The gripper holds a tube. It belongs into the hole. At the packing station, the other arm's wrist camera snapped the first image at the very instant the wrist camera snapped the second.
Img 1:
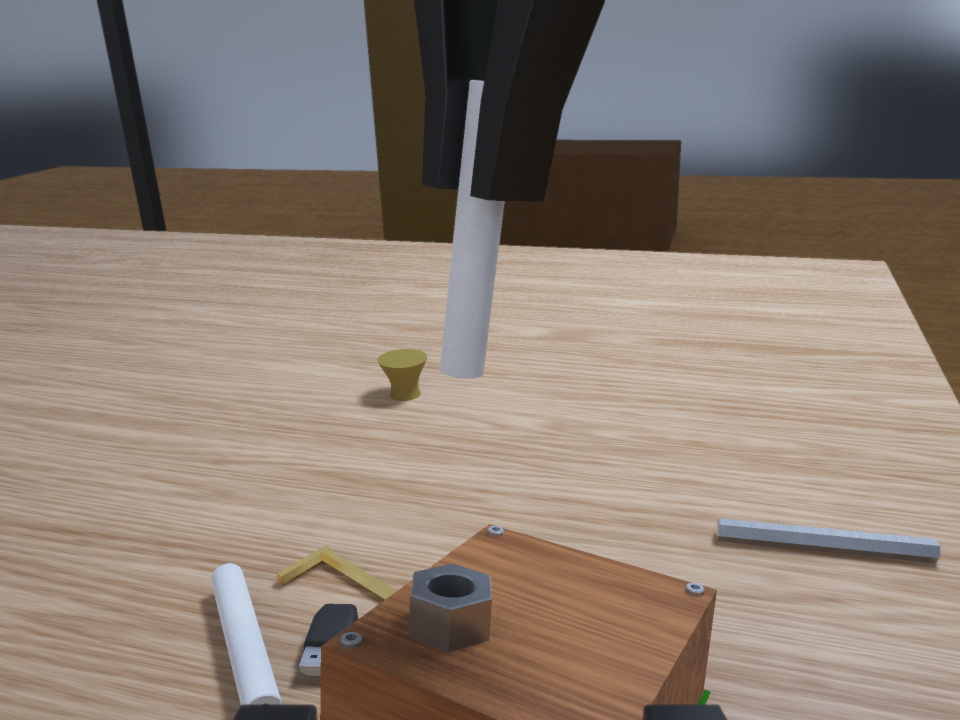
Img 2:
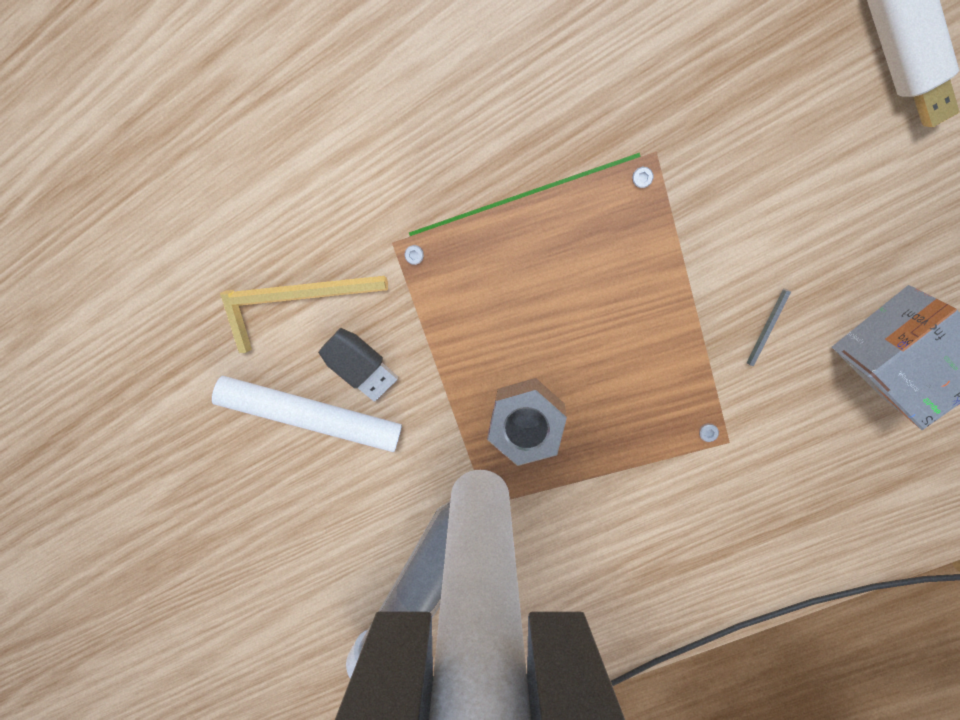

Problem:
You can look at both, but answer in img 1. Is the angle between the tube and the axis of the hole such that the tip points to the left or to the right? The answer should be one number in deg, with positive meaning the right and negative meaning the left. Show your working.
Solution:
Tip at (461, 371)
30 mm back along its center line: (474, 261)
If it were straight, that would be at (467, 259)
The difference has a component of 6.9 px to the right
At about 3.87 px/mm, that's 6.9 / 3.87 = 1.8 mm
Its tail end leans asin(1.8 / 30) = 3° that way, so its tip points to the left
Answer: -3
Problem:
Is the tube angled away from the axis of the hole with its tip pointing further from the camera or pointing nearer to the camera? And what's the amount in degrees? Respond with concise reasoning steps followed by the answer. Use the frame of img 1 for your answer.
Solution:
If it were straight, the tube would be seen about 76° from end-on
It's seen about 72° from end-on
Its tail end leans 76 - 72 = 4° nearer to the camera, so its tip points further from the camera
Answer: further, 4°
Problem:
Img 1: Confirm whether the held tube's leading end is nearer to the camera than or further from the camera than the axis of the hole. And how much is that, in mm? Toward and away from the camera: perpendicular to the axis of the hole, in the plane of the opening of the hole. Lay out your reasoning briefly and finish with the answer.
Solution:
Img 1: tip at (461, 371), hole at (451, 584)
Img 2: tip at (480, 496), hole at (526, 429)
Let g be the gap along the axis, d the offset away from img 1's camera, and s the offset to the right in img 1
s ≈ -0.2 mm
In img 1 it looks 55.1 mm out along the axis: 0.88 g + 0.48 d = 55.1
In img 2 it looks 14.0 mm out along the axis: 0.37 g - 0.61 d - 0.71 s = 14.0
Solving: g = 56.4 mm, d = 11.5 mm
Answer: further, 11.5 mm
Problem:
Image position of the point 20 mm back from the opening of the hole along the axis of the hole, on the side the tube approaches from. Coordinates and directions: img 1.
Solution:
(455, 515)
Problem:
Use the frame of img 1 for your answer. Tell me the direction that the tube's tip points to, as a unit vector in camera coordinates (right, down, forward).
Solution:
[-0.11, 0.95, 0.29]
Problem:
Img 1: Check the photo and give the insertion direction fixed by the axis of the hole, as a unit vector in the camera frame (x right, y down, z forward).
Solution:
[-0.05, 0.97, 0.23]
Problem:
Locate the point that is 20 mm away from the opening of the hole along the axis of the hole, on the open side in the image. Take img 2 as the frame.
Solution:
(525, 457)
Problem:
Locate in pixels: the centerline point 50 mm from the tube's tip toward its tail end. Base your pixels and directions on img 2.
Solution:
(480, 693)
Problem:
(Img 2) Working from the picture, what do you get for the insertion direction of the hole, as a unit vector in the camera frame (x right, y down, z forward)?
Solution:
[0.09, -0.26, 0.96]
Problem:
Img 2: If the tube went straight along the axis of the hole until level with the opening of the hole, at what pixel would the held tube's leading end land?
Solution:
(497, 404)
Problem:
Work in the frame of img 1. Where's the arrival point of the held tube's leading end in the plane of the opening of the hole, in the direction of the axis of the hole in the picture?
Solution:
(451, 564)
